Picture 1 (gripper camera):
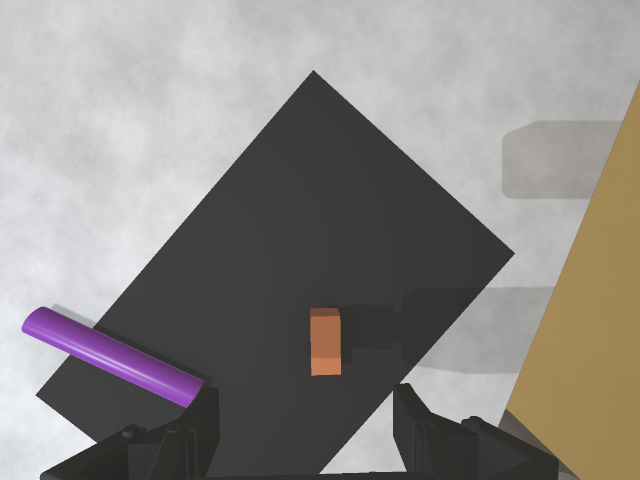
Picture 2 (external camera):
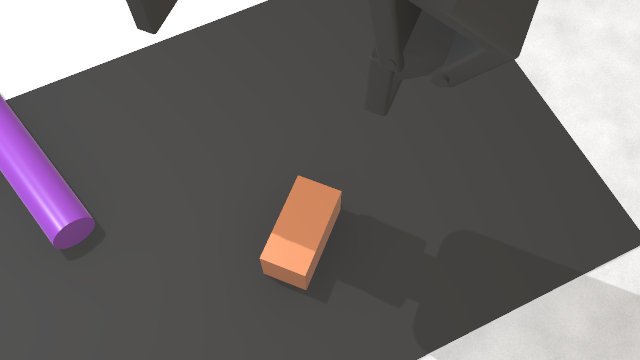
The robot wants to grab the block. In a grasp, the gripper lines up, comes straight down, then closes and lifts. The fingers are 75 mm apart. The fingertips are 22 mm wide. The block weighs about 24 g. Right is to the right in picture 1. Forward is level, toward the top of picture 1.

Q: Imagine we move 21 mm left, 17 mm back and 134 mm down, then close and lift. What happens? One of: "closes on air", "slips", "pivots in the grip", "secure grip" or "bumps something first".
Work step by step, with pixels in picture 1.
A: Open fingertips: [236, 341] and [327, 339]
Their height above the table: 7 mm
Way in: a finger hits the block at [329, 362].
Answer: bumps something first

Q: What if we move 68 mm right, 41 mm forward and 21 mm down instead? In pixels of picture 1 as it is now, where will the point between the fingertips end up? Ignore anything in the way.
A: [443, 306]
